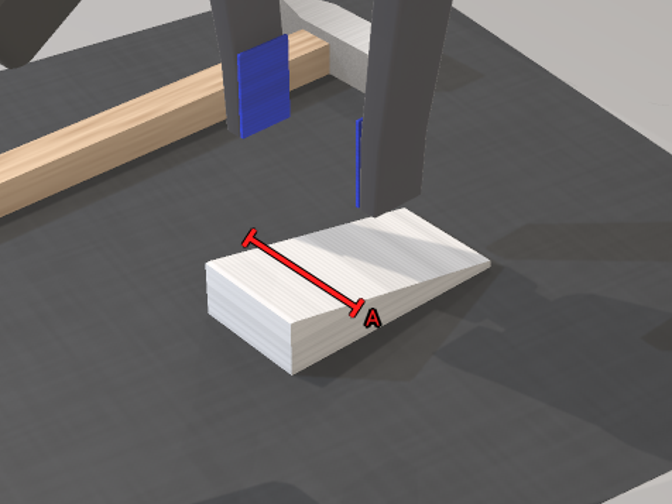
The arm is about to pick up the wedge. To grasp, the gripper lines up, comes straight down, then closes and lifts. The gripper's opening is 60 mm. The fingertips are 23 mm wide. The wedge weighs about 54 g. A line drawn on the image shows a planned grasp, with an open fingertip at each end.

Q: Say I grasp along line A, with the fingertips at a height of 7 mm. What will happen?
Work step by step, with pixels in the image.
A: Open fingertips: [249, 237] and [356, 308]
Way in: a finger hits the wedge at [334, 297].
Answer: A finger hits the wedge on the way in.
